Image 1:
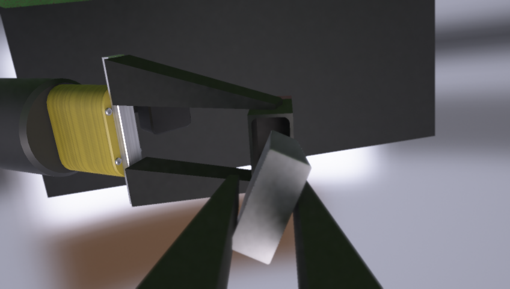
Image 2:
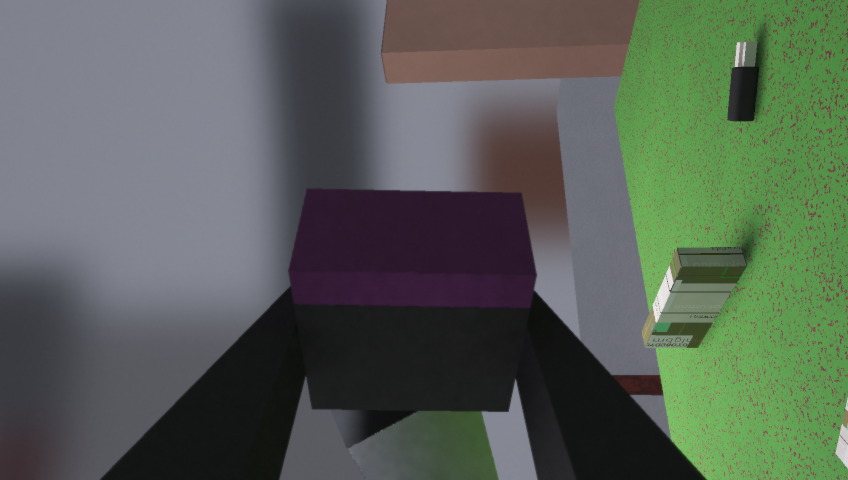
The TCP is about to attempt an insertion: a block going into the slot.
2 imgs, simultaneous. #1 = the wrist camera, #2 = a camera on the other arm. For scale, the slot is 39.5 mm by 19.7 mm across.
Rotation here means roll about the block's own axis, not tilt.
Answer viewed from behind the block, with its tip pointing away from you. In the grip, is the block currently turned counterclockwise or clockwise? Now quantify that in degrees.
20.5 degrees clockwise
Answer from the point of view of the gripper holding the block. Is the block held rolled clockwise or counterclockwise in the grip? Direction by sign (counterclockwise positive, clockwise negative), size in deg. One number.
-20.5
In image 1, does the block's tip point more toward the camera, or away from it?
away
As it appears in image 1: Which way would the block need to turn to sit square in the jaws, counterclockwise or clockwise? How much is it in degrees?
20.5 degrees counterclockwise
